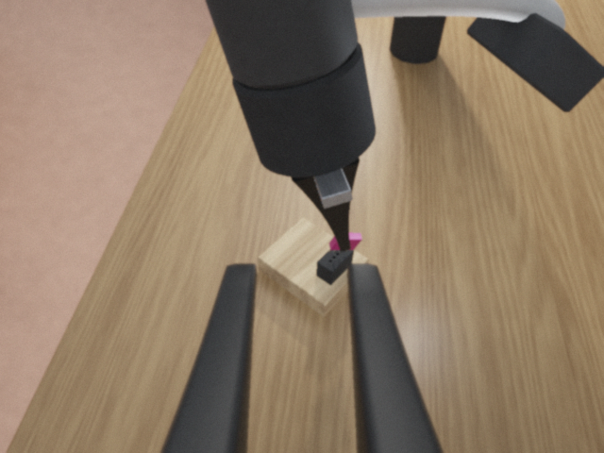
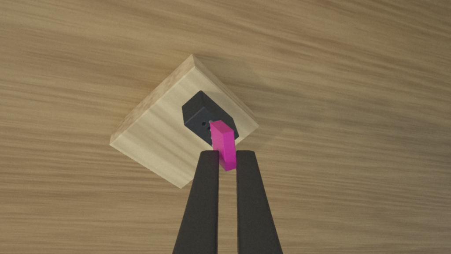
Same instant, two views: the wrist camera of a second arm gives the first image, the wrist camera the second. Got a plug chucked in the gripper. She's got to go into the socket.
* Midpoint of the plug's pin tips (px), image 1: [337, 251]
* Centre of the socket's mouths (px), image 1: [335, 255]
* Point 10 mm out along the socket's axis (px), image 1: [337, 245]
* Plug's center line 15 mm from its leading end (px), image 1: [346, 240]
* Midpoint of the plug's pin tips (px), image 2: [211, 133]
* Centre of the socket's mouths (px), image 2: [212, 131]
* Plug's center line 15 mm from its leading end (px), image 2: [225, 146]
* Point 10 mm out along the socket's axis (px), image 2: [216, 145]
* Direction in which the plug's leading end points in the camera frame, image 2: [-0.37, -0.31, 0.88]
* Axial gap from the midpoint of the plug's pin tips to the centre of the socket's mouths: 2.7 mm
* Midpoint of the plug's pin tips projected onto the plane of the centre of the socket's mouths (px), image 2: [210, 129]
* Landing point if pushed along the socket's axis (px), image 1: [336, 254]

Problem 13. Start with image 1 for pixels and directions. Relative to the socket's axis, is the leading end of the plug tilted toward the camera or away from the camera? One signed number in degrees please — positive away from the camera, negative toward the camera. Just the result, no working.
7

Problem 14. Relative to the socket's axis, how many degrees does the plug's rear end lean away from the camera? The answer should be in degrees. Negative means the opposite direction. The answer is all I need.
-7

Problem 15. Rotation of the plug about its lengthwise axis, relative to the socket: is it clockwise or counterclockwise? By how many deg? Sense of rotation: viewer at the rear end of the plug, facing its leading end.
Clockwise, 40 degrees

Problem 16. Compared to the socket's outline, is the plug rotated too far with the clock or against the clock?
with

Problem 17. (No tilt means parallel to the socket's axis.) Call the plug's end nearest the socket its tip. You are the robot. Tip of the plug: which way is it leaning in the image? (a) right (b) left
b

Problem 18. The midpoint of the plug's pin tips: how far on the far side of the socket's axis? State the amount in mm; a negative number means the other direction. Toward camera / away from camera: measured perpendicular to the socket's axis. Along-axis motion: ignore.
0.9

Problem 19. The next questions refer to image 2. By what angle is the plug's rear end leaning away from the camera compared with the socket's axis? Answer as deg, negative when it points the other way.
-13

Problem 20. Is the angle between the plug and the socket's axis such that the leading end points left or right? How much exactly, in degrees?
Left, 14 degrees

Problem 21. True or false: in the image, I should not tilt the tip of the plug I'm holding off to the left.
True
